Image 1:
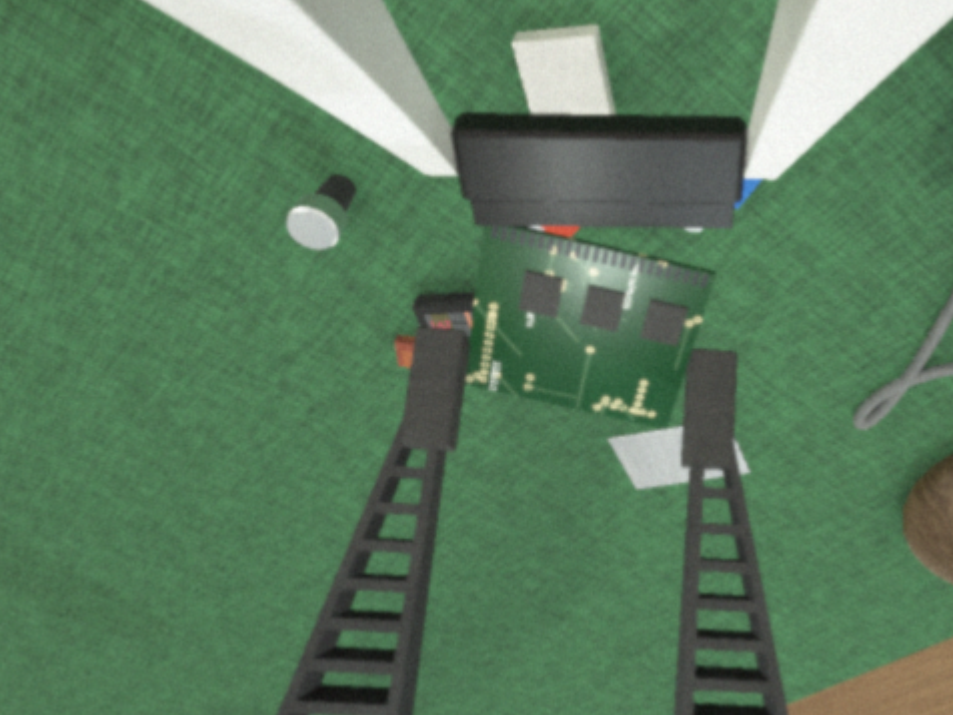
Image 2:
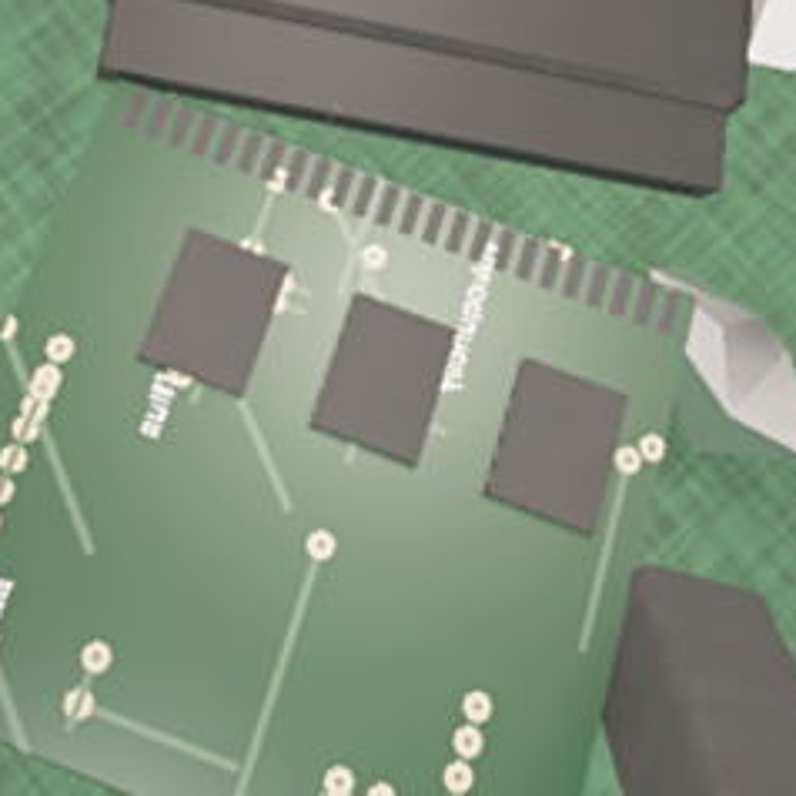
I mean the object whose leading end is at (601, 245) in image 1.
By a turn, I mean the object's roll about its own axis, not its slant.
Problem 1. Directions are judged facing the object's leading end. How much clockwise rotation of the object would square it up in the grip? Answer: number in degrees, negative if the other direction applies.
-5
